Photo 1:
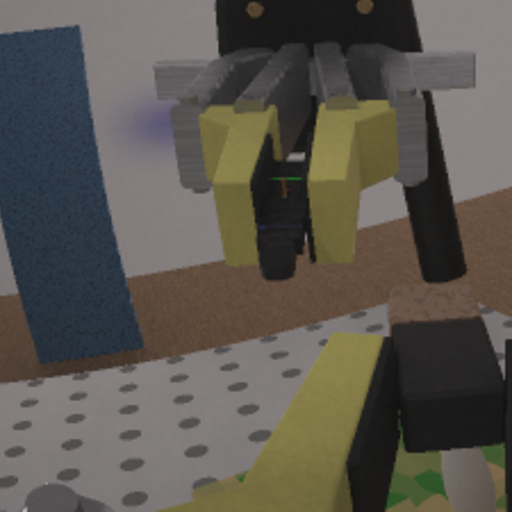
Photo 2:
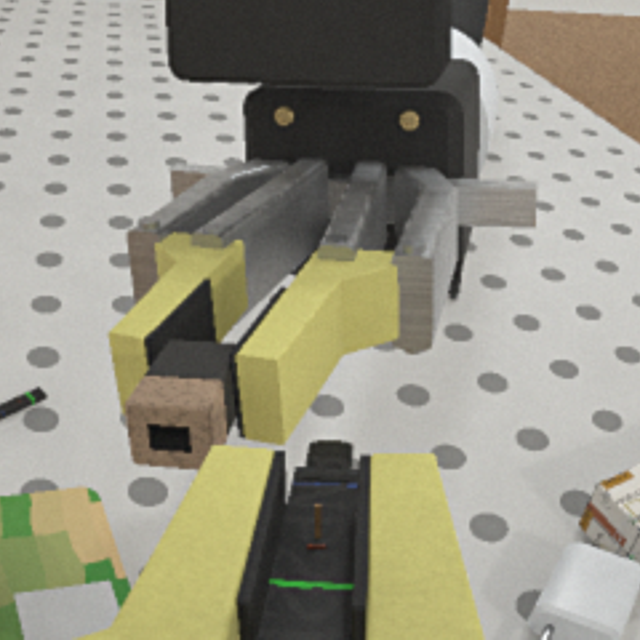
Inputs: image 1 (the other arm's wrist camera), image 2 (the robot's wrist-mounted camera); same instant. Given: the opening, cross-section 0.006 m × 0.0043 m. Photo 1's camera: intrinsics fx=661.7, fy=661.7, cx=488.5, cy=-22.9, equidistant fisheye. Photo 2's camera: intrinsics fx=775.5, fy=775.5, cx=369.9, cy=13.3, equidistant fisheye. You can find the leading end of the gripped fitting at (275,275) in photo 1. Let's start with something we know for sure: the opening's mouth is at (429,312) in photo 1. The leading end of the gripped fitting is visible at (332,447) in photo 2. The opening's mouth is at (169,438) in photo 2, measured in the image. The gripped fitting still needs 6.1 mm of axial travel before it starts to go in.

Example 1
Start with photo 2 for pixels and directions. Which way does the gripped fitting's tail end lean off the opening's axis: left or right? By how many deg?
Left, 0.9°

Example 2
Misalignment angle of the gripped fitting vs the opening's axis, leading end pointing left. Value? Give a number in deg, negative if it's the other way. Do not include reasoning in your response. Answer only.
-0.9

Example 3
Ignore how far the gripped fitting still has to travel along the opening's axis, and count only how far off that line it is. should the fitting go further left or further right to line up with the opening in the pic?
further left

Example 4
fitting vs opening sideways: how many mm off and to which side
20.3 mm, right

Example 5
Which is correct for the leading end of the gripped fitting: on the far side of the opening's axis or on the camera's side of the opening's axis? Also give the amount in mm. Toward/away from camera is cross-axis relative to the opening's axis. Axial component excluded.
Camera's side, 10.5 mm

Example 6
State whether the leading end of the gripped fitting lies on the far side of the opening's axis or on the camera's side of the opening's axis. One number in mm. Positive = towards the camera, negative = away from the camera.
10.5

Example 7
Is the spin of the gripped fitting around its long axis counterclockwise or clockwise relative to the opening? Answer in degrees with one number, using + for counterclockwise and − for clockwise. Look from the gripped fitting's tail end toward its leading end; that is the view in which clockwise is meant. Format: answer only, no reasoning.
-2.0
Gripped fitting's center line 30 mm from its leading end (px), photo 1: (289,187)
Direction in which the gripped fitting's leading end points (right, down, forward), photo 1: [0.20, 0.15, -0.97]
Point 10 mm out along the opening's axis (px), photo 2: (150,475)
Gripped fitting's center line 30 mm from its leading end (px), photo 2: (312,594)
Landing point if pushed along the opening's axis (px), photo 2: (335,424)
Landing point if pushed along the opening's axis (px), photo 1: (271,297)
